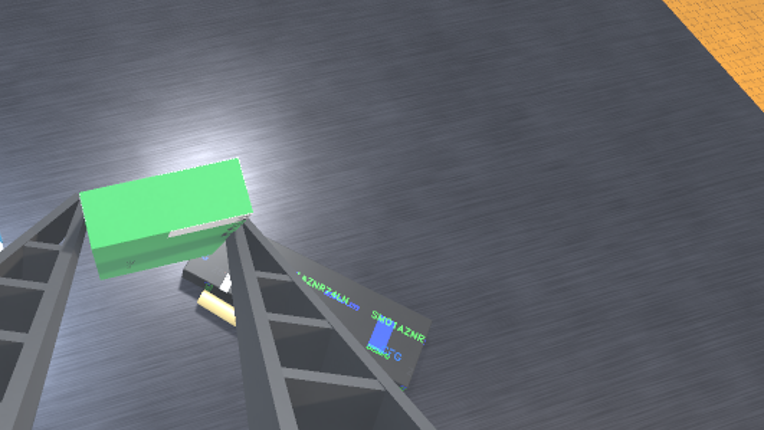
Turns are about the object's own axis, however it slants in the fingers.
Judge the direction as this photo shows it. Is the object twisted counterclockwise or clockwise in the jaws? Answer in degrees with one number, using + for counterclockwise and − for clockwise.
21
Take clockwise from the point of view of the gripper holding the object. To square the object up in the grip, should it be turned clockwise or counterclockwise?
Clockwise
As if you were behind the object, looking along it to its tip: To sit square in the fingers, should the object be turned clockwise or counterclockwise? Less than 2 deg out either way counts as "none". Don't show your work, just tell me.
Clockwise
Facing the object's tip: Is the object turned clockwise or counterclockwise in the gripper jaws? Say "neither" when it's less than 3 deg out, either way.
Clockwise
